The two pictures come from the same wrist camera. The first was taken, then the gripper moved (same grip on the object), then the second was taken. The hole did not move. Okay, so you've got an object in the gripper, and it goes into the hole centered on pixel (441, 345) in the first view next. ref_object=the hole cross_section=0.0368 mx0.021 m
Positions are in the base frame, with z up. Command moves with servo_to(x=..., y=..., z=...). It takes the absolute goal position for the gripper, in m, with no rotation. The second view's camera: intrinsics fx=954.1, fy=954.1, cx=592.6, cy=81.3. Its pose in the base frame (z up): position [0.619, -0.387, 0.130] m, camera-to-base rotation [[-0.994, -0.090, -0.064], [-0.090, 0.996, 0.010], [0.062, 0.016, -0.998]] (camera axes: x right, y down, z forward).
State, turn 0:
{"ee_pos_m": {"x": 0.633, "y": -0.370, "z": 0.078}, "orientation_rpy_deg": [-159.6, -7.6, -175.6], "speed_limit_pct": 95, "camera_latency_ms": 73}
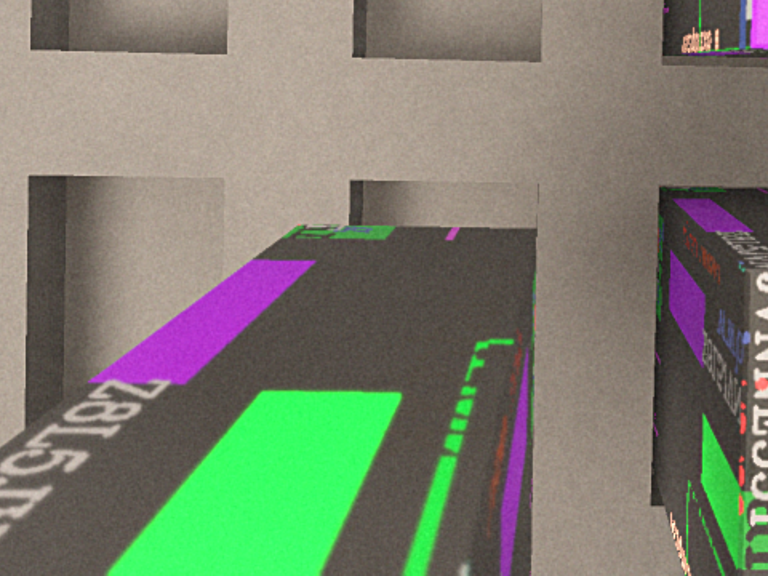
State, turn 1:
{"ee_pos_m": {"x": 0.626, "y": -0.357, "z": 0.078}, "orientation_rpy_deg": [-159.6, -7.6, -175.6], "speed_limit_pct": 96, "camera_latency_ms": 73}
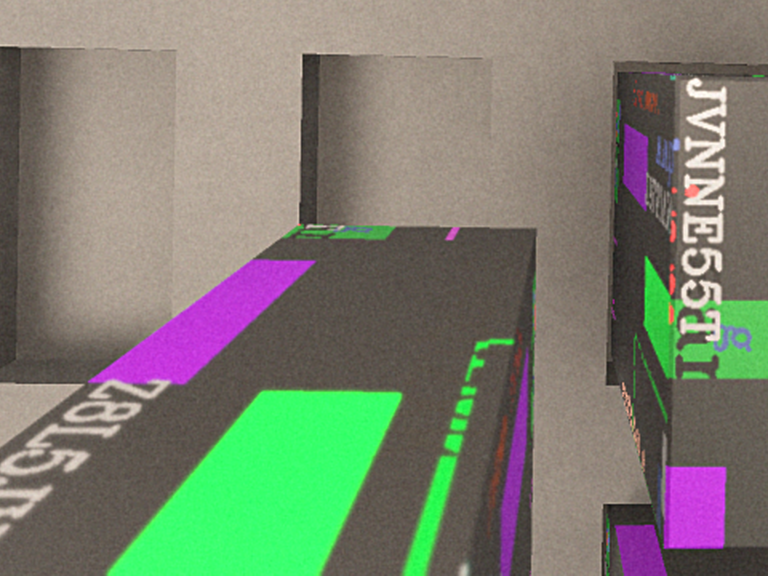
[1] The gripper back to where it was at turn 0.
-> servo_to(x=0.633, y=-0.370, z=0.078)
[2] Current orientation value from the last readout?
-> [-159.6, -7.6, -175.6]
